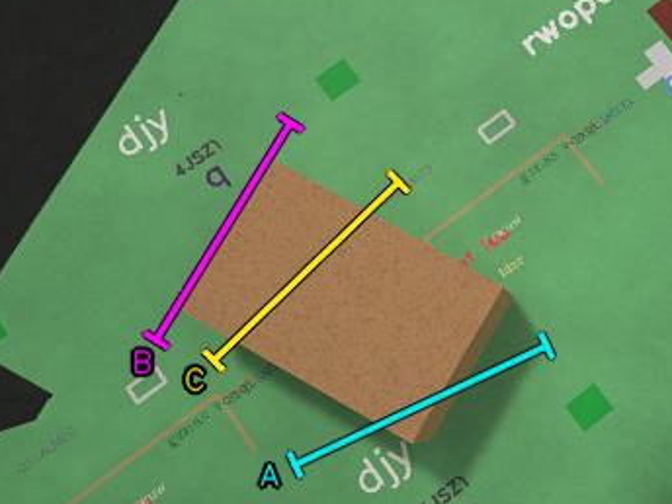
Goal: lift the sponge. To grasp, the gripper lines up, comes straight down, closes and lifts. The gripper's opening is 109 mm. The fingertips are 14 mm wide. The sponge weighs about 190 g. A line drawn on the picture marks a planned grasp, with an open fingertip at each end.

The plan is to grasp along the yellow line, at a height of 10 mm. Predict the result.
It's held firmly, and lifts cleanly.
